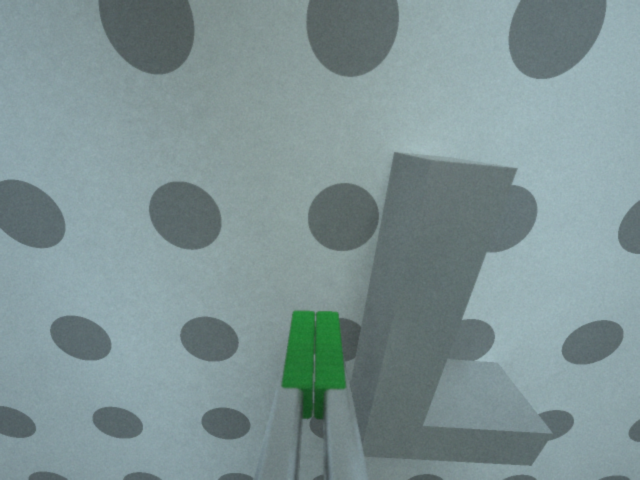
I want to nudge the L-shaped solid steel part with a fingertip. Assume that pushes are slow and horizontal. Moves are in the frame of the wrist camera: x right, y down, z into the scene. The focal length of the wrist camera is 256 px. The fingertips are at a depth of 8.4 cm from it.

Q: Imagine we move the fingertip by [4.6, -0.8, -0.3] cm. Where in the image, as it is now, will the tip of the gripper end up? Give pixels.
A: [462, 303]

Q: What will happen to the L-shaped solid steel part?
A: It slides, and turns clockwise by about 30° (seen from above).

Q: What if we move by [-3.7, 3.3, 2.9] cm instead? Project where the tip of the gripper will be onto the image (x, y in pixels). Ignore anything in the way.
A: [232, 377]
